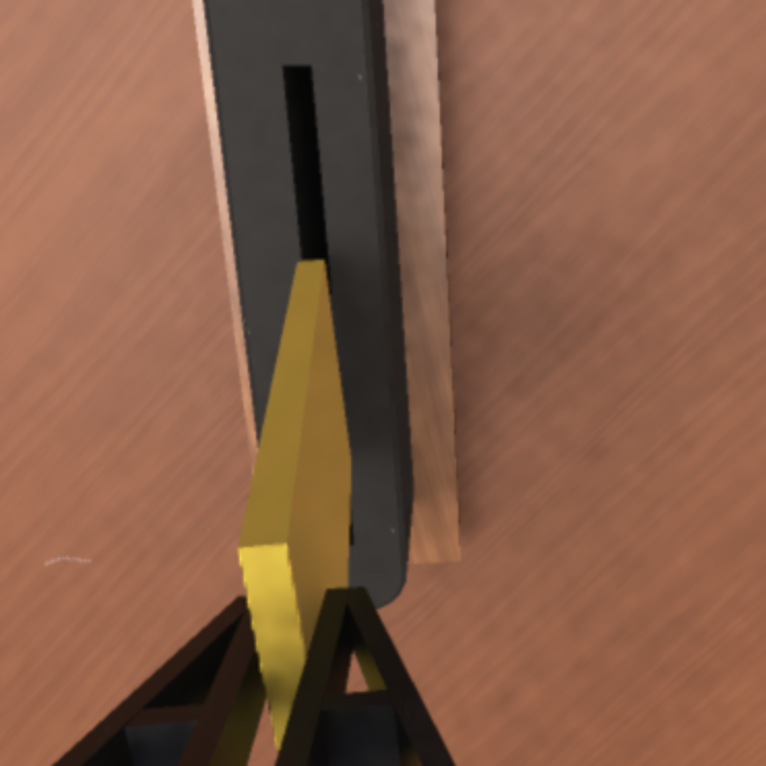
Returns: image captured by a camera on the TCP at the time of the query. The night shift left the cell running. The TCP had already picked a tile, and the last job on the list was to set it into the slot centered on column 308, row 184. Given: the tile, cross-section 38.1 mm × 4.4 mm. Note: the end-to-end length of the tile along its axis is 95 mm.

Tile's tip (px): (325, 366)
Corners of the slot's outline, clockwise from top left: (282, 65), (311, 65), (332, 293), (304, 294)
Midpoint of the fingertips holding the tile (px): (304, 614)
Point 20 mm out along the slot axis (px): (292, 203)
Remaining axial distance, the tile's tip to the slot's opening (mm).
Unclear from nearly end-on: roughly 0 to 14 mm. A side view would help.
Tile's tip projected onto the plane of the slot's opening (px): (331, 351)
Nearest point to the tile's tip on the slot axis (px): (301, 193)
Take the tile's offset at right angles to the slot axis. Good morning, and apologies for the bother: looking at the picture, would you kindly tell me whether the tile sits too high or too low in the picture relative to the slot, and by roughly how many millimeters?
Too low, by 30.0 mm
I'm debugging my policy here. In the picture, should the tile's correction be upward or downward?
Upward
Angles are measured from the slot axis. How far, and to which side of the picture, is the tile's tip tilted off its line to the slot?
4° to the left
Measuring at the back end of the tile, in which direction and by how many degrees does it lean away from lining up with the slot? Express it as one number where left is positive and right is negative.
-4°
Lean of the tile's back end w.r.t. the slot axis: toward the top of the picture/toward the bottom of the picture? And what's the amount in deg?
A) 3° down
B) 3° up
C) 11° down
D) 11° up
A
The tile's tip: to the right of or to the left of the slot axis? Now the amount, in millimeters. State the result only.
1.6 mm right
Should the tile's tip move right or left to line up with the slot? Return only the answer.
Left
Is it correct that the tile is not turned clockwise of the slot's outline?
Yes
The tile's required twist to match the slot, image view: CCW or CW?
CW
